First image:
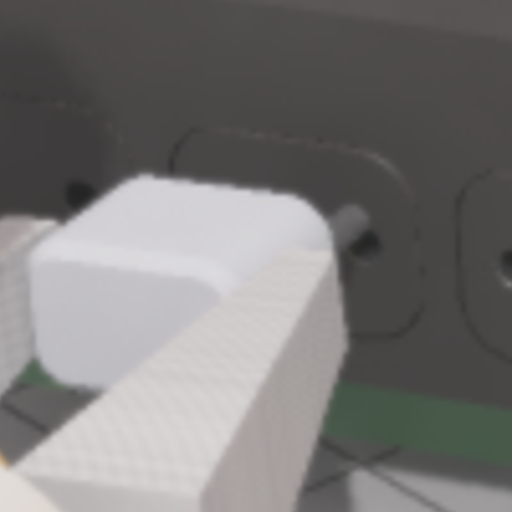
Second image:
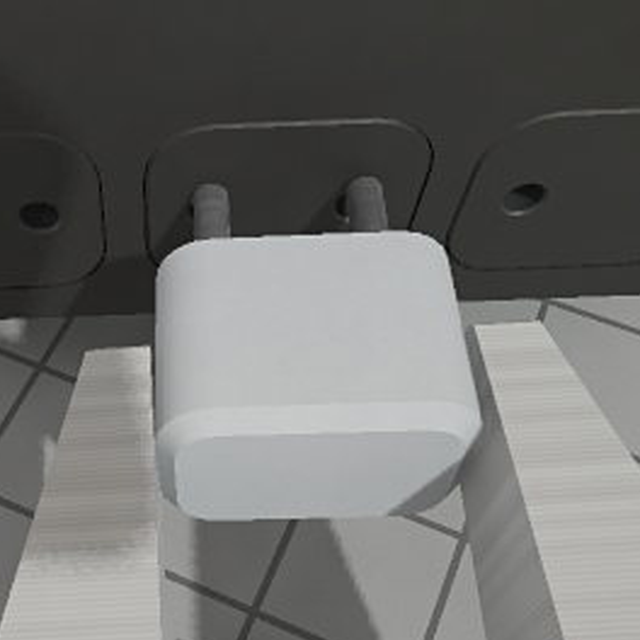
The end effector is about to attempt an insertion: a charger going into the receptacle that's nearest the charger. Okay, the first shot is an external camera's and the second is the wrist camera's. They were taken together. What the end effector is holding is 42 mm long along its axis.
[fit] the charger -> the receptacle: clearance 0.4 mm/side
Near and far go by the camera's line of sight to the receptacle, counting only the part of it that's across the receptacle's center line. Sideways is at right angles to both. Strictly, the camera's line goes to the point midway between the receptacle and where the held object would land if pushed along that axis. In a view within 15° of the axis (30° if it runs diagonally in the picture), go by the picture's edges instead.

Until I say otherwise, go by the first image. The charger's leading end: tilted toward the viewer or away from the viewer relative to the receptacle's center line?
Away
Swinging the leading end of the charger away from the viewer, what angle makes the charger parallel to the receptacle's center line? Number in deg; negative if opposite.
-2
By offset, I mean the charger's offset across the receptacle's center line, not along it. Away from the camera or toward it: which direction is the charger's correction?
Away from the camera.
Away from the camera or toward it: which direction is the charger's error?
Toward the camera.
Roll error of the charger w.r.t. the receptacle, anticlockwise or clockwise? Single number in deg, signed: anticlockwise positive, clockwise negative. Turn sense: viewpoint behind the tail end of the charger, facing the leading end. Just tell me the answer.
+3
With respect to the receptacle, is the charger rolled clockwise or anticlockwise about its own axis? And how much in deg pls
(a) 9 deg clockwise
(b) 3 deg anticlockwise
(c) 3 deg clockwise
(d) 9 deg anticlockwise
b
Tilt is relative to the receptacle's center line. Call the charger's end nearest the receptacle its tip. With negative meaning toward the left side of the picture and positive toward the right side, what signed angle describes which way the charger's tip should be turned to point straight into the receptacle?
-5°
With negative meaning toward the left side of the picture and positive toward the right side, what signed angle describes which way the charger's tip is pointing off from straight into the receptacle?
+5°
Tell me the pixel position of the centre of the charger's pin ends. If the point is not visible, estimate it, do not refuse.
(291, 210)
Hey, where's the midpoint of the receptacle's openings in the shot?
(295, 234)
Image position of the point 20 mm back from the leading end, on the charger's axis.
(217, 266)
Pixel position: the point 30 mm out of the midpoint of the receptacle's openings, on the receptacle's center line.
(194, 339)
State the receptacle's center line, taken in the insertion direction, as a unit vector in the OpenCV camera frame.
[0.31, -0.50, 0.81]
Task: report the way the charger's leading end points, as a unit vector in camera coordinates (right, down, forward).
[0.35, -0.42, 0.84]
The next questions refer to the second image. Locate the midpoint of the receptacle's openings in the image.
(281, 209)
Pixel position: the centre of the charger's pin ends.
(286, 191)
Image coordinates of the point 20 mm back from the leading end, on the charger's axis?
(298, 313)
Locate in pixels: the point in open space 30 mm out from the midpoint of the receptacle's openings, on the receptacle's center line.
(307, 408)
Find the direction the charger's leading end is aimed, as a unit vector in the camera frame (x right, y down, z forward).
[0.01, -0.86, 0.51]
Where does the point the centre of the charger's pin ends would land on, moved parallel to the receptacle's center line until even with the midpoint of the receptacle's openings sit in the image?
(285, 187)
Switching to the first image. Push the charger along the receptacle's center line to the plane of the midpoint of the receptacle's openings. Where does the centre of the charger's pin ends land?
(293, 208)
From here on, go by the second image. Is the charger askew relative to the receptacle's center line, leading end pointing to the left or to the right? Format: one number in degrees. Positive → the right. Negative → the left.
+1
